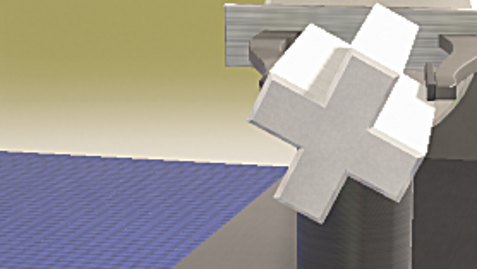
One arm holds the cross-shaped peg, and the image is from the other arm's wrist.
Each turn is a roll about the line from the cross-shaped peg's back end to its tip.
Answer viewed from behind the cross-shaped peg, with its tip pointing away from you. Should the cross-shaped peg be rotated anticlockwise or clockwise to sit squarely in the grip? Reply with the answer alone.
Clockwise
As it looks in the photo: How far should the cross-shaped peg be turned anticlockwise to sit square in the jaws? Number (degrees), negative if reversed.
27
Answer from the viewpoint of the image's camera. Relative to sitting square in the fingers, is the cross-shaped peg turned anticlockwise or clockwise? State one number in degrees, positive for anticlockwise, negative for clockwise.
-27
